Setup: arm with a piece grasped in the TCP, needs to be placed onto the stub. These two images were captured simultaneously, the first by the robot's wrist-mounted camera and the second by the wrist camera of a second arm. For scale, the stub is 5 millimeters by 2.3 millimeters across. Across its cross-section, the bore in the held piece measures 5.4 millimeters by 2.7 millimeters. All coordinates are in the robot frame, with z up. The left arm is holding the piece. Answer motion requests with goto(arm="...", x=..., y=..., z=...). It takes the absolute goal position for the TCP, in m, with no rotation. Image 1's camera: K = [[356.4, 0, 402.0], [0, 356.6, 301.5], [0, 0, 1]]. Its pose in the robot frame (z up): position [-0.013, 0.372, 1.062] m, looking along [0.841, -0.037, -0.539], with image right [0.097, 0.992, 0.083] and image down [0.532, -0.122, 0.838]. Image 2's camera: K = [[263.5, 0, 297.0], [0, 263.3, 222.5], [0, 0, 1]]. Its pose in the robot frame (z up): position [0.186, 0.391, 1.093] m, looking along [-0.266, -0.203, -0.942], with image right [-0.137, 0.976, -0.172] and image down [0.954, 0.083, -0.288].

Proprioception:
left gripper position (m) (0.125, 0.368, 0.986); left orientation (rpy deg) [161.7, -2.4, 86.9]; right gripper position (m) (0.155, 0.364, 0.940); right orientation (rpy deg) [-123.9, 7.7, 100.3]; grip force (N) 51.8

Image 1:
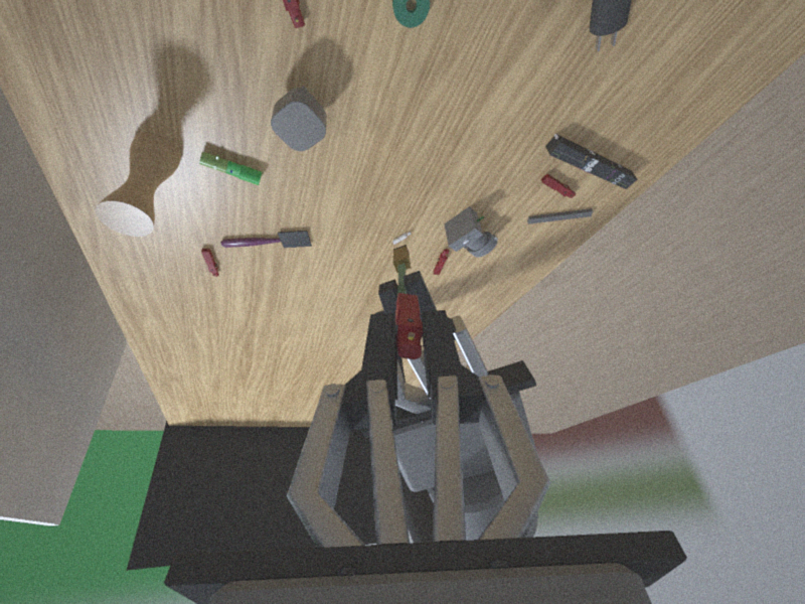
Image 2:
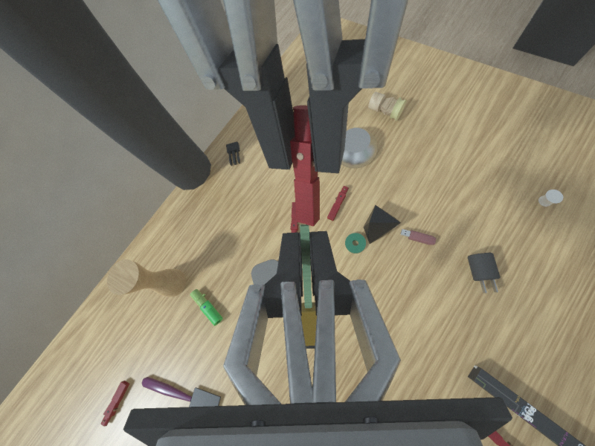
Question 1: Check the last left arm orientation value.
[161.7, -2.4, 86.9]

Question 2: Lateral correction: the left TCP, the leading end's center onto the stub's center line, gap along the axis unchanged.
goto(arm="left", x=0.125, y=0.366, z=0.986)
